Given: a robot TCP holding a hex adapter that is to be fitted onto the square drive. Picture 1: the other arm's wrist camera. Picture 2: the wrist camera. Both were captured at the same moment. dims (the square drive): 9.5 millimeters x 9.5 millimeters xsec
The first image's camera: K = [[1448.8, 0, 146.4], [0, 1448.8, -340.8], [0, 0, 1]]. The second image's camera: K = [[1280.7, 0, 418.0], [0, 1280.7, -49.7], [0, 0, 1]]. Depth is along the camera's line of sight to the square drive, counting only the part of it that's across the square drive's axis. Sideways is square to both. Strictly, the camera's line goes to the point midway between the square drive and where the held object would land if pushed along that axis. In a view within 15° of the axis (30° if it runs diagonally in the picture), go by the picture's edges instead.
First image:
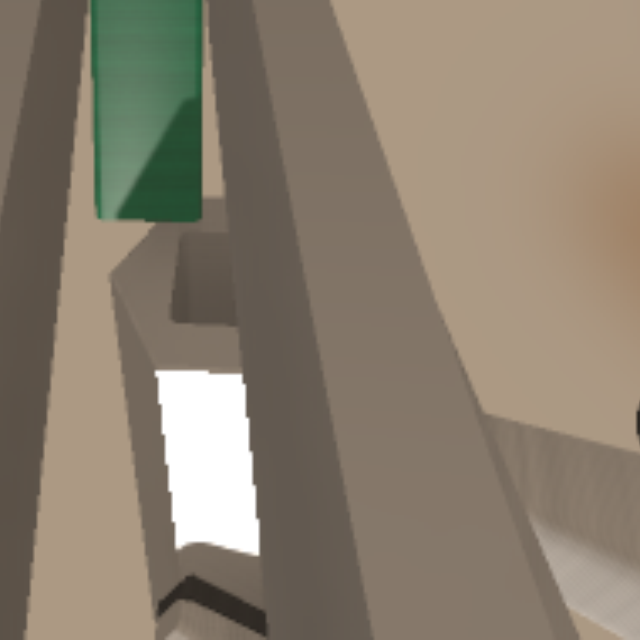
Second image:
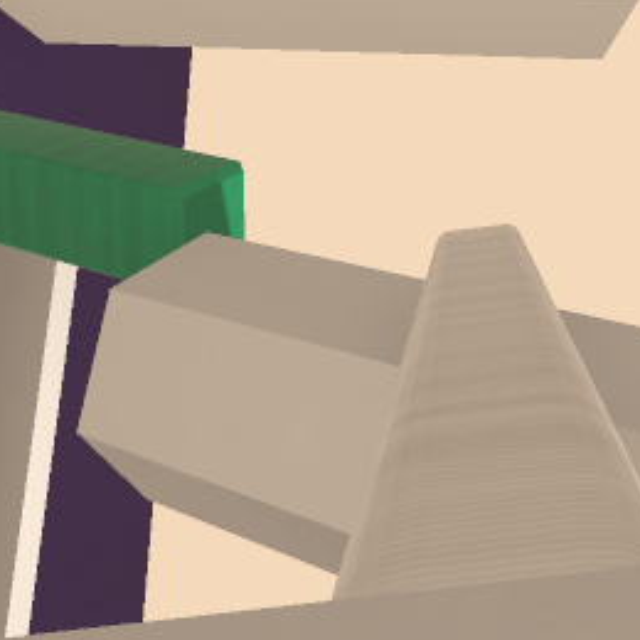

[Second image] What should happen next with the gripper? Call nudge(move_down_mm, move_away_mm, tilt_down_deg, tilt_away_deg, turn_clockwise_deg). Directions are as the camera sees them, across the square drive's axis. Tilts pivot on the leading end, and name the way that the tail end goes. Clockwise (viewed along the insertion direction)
nudge(-11.4, 1.7, 1, 5, 6)

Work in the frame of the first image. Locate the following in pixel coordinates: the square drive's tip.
[150, 190]

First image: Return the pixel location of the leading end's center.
[231, 277]

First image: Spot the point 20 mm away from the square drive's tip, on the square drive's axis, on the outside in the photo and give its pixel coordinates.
[151, 354]

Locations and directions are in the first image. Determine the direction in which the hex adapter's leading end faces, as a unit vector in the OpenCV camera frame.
[-0.08, -0.90, -0.42]

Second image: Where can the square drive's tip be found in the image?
[215, 227]

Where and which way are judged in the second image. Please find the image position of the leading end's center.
[175, 362]

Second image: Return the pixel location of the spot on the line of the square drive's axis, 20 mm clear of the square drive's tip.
[412, 276]

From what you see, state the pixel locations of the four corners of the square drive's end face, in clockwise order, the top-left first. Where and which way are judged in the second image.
[183, 198], [243, 170], [245, 255], [186, 288]

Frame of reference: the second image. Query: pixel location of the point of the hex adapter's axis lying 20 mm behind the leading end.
[366, 420]

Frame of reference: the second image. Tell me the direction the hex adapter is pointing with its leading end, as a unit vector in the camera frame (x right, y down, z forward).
[-0.82, -0.03, 0.58]

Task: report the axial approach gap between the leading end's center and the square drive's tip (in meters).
0.0014 m

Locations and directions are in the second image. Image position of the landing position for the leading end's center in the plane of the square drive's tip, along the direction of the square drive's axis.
[162, 358]

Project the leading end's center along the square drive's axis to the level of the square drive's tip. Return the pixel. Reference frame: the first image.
[231, 264]

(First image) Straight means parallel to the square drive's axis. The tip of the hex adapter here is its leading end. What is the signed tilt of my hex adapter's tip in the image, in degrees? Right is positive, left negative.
-4°

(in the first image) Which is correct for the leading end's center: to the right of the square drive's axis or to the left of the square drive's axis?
Right

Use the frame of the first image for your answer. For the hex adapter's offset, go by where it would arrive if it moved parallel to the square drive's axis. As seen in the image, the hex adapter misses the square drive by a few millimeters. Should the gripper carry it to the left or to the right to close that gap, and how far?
To the left, 7.3 mm
